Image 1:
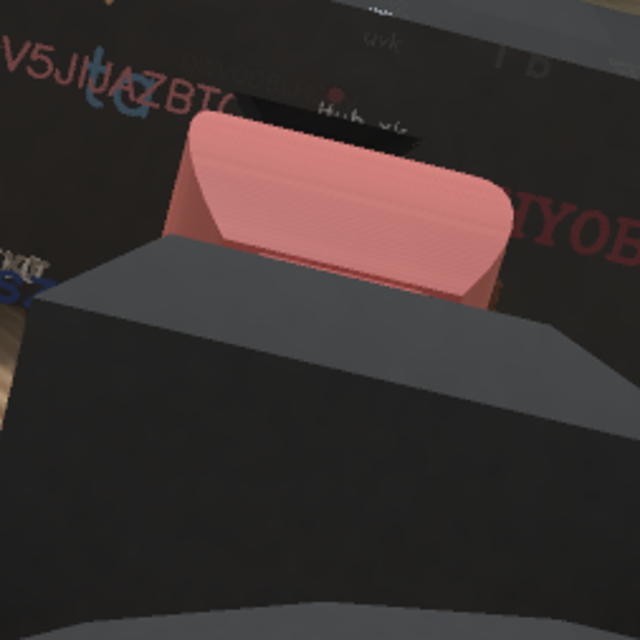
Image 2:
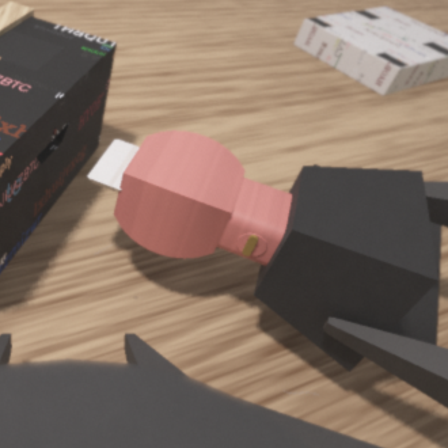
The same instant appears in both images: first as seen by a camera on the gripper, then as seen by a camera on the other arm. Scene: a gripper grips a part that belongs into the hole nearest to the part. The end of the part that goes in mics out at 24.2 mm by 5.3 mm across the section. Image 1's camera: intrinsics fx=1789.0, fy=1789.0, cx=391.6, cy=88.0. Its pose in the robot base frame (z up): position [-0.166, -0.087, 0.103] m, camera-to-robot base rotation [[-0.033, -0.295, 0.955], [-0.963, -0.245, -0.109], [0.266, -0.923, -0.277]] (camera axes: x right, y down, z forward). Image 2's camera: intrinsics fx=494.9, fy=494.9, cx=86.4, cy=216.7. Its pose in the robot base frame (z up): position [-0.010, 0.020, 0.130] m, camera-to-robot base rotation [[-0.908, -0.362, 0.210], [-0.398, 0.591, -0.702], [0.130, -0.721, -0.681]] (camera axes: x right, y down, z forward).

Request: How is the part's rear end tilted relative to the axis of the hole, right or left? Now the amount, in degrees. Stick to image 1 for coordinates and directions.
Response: 0.0 degrees
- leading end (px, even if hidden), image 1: [322, 184]
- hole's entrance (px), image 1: [323, 136]
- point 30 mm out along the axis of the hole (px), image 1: [322, 226]
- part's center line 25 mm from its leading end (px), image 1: [321, 270]
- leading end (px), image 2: [100, 163]
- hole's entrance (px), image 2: [53, 145]
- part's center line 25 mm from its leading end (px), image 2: [173, 190]
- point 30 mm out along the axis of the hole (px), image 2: [137, 176]
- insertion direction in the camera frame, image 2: [-0.91, -0.36, 0.21]
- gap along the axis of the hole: 17.3 mm
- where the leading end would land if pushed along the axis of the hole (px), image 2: [52, 145]
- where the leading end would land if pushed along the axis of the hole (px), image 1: [322, 136]
